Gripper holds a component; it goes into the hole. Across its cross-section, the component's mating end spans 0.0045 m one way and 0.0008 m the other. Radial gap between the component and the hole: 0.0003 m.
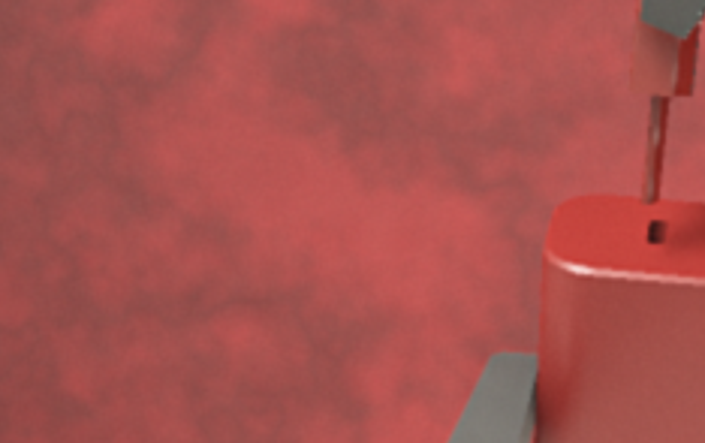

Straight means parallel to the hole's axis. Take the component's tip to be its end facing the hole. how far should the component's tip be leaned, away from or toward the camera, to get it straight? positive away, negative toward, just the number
+18°

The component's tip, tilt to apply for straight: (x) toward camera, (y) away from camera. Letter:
y

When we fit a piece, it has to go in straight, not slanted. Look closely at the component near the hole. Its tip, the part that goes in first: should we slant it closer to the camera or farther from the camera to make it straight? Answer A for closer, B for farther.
B

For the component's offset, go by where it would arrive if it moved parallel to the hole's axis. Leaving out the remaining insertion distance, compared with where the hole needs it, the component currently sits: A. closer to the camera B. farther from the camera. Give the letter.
A

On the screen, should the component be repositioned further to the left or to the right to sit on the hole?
It should be repositioned further to the right.

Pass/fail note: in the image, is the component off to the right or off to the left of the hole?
Off to the left
